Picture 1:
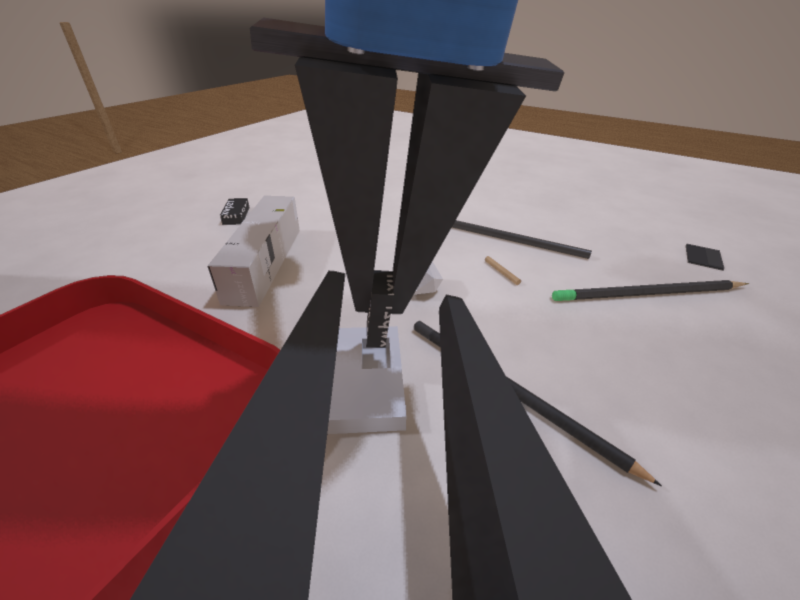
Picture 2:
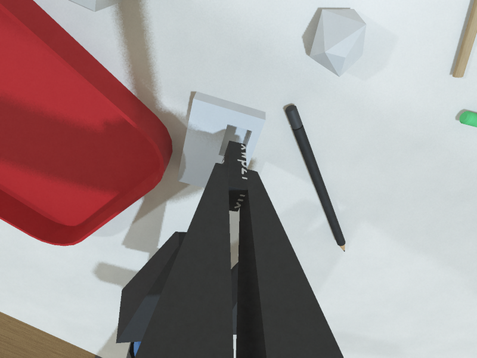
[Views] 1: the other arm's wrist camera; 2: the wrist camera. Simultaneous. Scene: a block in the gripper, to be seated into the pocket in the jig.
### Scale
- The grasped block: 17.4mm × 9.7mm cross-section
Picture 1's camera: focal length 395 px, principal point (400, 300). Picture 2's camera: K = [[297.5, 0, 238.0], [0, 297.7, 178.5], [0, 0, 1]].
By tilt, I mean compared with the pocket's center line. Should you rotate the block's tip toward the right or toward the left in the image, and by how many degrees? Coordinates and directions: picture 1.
Toward the right, 6°

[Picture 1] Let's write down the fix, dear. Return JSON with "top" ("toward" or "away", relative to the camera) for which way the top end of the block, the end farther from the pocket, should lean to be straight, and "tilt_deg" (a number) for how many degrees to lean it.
{"top": "away", "tilt_deg": 5}
